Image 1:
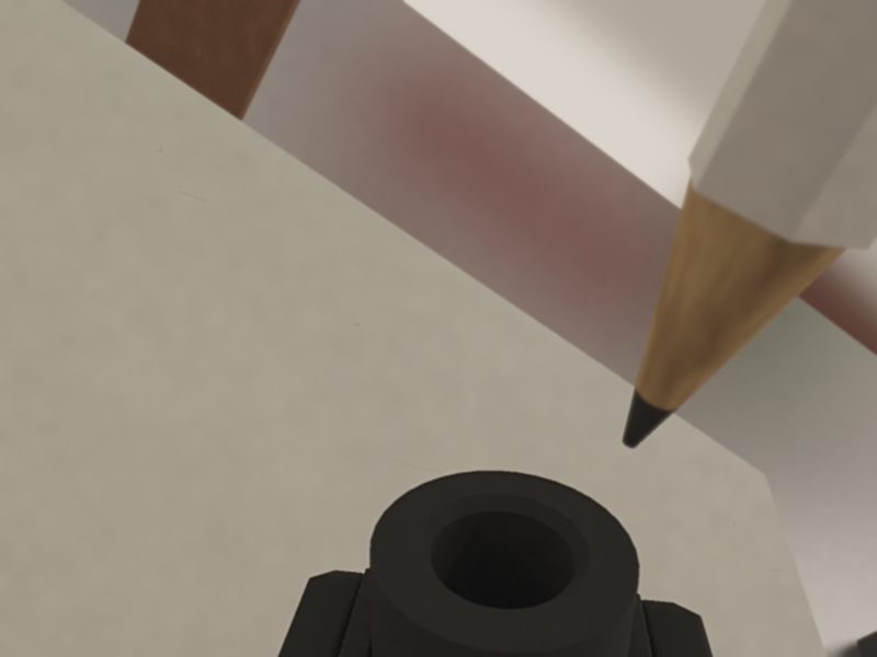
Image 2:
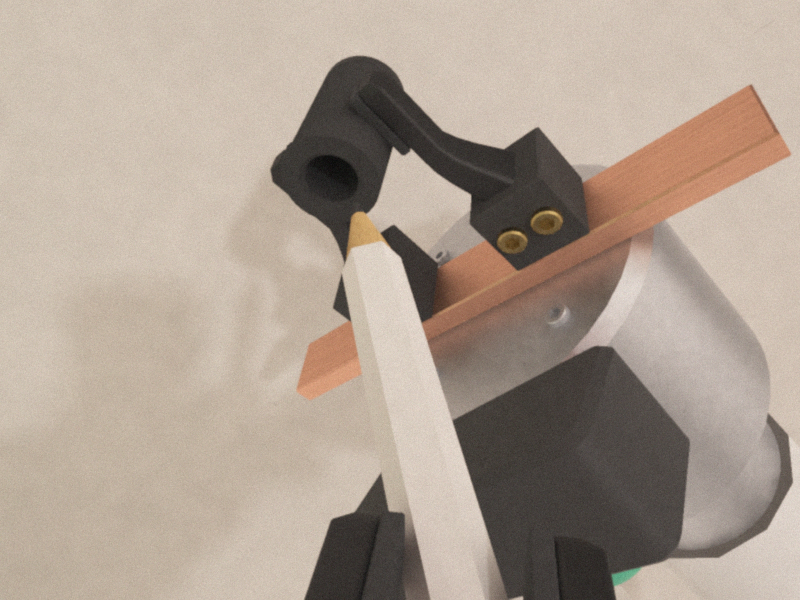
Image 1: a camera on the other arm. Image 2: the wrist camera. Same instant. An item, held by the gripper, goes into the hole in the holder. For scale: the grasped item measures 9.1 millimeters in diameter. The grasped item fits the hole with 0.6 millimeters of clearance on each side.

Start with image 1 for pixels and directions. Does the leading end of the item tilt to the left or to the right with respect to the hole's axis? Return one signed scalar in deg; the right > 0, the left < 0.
-16
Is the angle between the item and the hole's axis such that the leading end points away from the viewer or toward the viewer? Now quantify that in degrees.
Away, 10 degrees
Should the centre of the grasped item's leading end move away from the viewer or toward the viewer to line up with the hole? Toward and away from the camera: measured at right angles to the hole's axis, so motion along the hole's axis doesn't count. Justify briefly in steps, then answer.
Image 1: leading end at (629, 442), hole at (502, 544)
Image 2: leading end at (356, 205), hole at (330, 181)
Let g be the gap along the axis, d the offset away from image 1's camera, and s the offset to the right in image 1
s ≈ 7.4 mm
In image 1 it looks 6.5 mm out along the axis: 0.78 g + 0.63 d - 0.06 s = 6.5
In image 2 it looks 1.9 mm out along the axis: 0.6 g - 0.4 d - 0.7 s = 1.9
Solving: g = 10.5 mm, d = -2.0 mm
Final answer: Away
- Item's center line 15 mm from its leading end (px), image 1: (758, 224)
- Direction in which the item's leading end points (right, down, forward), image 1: [-0.25, 0.79, 0.56]
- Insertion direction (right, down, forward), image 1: [-0.01, 0.93, 0.37]
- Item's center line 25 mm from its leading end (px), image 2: (381, 303)
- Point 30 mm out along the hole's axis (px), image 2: (286, 292)
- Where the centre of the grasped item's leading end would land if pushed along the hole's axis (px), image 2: (367, 171)
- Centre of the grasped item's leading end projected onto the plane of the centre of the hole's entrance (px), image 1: (610, 581)
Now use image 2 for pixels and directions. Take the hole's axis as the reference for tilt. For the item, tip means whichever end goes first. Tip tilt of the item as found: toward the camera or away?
As found, the tip is tilted 9° away from the camera.
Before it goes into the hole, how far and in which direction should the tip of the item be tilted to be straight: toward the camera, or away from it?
9° toward the camera
